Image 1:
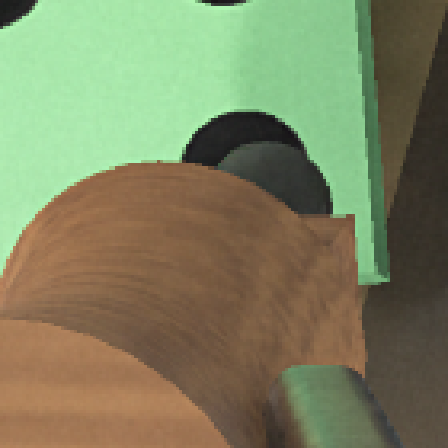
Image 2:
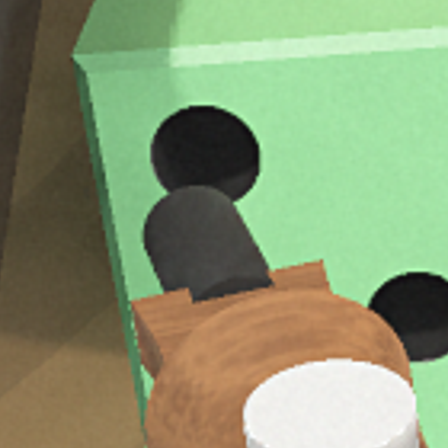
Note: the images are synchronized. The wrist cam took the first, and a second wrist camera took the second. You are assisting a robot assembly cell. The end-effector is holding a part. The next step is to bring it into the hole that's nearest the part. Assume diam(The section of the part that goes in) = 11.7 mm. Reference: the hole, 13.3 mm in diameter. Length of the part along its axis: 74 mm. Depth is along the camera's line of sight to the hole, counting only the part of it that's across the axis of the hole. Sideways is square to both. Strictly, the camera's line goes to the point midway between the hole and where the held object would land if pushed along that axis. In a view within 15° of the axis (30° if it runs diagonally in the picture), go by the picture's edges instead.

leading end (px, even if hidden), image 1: (270, 201)
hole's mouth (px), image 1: (244, 174)
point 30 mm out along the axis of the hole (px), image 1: (287, 269)
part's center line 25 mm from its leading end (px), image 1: (216, 282)
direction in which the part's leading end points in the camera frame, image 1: [0.30, -0.12, 0.95]
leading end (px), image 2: (191, 229)
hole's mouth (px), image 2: (205, 157)
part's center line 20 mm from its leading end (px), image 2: (232, 313)
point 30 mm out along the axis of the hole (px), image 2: (182, 270)
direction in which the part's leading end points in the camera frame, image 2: [-0.31, -0.55, 0.77]
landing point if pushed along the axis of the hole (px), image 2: (203, 172)
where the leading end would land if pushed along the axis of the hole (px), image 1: (248, 156)
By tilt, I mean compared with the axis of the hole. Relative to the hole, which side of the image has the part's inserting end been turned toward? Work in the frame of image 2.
Left
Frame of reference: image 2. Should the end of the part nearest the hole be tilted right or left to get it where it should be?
right
